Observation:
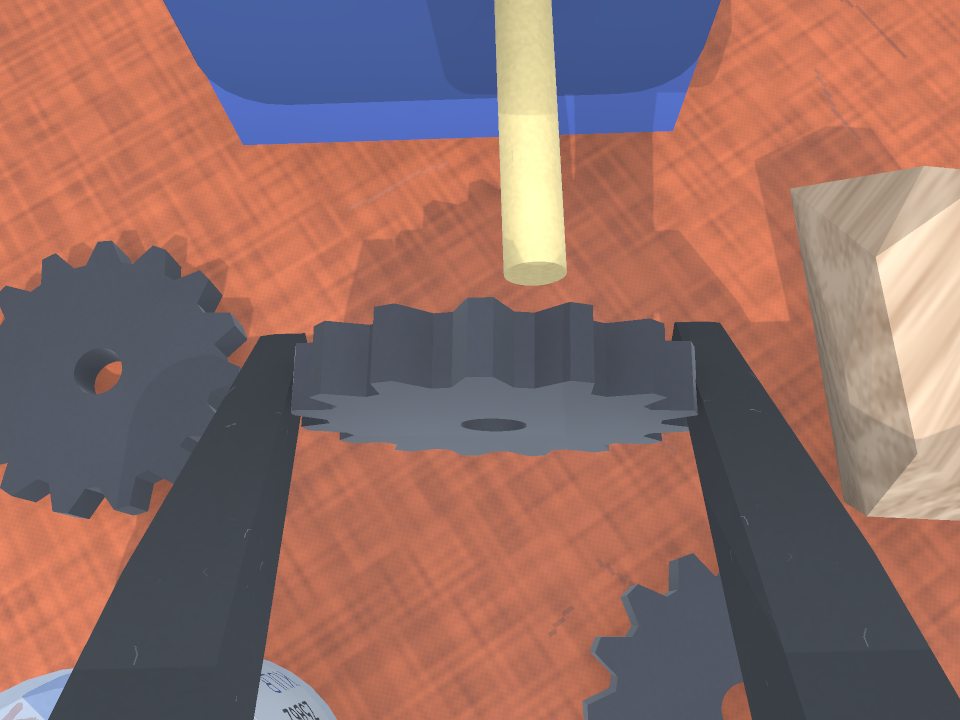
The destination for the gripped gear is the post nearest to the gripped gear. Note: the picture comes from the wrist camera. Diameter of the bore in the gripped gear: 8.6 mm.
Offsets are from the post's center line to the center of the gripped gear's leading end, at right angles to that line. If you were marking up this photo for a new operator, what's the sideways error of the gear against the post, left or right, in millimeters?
Left, 5.8 mm
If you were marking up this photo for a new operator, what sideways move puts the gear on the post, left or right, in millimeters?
Right, 5.8 mm
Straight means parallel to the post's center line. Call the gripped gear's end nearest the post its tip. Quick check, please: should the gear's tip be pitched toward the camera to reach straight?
No
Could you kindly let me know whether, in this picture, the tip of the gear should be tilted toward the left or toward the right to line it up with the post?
The tip should be tilted toward the left.
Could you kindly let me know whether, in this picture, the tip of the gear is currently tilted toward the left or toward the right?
The tip is tilted toward the right.
